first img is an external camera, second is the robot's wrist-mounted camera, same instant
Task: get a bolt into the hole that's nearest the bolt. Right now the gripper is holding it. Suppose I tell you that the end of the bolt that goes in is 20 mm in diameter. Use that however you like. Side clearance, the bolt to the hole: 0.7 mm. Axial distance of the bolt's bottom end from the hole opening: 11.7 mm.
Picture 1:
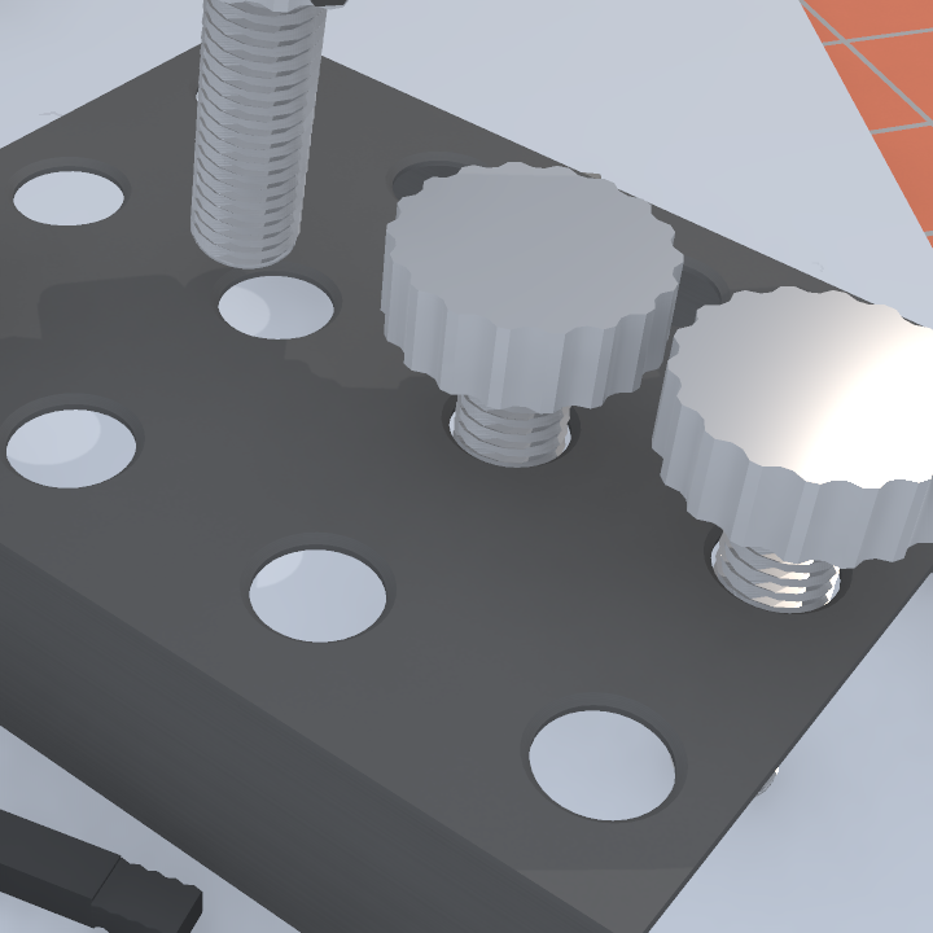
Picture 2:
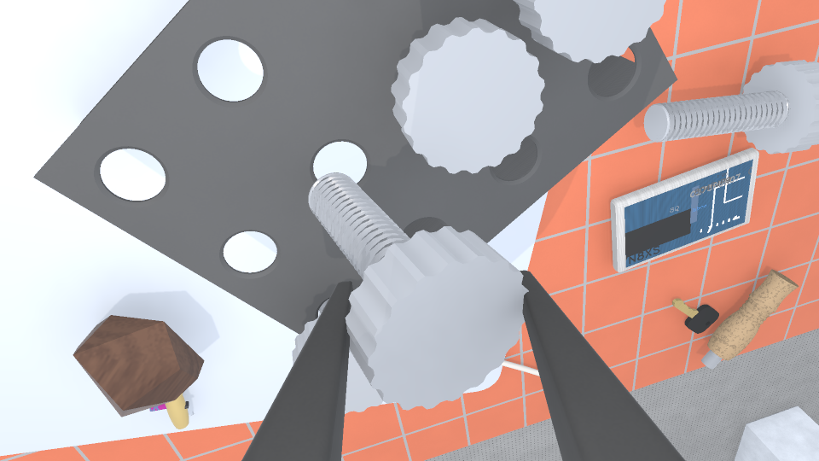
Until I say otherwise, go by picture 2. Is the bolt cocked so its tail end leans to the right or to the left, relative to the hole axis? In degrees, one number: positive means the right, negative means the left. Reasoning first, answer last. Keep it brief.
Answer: Tip at (332,195)
50 mm back along its center line: (389,262)
If it were straight, that would be at (353,272)
The difference has a component of 37.4 px to the right
At about 3.28 px/mm, that's 37.4 / 3.28 = 11.4 mm
Its tail end leans asin(11.4 / 50) = 13° that way, so its tip points to the left
So: 13
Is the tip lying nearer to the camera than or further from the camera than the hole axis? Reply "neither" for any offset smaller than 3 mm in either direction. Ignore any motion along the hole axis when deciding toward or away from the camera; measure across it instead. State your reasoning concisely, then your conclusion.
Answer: Picture 2: tip at (332,195), hole at (341,168)
Picture 1: tip at (244,231), hole at (276,298)
Let g be the gap along the axis, d the offset away from picture 2's camera, and s the offset to the right in picture 2
s ≈ -6.3 mm
In picture 2 it looks 8.8 mm out along the axis: 0.45 g + 0.89 d + 0.03 s = 8.8
In picture 1 it looks 12.1 mm out along the axis: 0.8 g - 0.21 d - 0.56 s = 12.1
Solving: g = 11.8 mm, d = 4.1 mm
So: Further
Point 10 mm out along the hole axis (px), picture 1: (277,254)
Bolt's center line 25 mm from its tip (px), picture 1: (253,131)
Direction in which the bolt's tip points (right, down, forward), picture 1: [-0.16, 0.58, 0.80]
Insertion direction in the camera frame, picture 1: [-0.09, 0.75, 0.66]
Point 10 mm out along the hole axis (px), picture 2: (344,179)
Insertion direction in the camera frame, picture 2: [-0.25, -0.52, 0.82]
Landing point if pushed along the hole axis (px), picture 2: (328,181)
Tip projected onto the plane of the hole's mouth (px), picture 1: (244,283)
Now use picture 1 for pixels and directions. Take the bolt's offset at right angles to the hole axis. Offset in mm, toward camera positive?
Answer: -4.5 mm
